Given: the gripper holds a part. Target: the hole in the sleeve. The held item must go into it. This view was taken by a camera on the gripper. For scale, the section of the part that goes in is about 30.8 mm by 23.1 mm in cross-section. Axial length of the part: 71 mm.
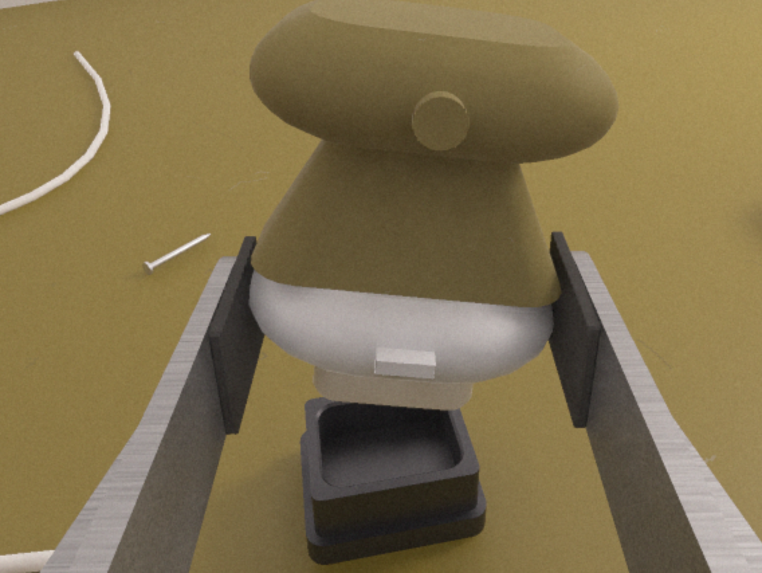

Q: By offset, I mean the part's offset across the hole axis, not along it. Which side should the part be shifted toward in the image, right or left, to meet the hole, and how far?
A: Left, 1.4 mm
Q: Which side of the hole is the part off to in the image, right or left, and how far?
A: Right, 1.4 mm
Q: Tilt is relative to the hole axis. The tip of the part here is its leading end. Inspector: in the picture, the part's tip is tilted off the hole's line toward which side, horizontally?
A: Left
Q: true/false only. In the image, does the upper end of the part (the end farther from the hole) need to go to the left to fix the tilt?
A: true
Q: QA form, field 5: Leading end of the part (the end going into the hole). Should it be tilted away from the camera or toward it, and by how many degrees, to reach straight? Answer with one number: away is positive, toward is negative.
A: 5.4°
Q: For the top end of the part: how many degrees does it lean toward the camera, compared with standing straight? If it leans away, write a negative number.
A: -5.4°
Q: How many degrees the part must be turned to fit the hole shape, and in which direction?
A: 10.2° counterclockwise
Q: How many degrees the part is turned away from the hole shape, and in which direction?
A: 10.2° clockwise
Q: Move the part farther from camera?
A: Yes
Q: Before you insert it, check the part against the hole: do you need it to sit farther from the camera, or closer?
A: Farther
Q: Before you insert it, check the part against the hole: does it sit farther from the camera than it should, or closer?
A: Closer
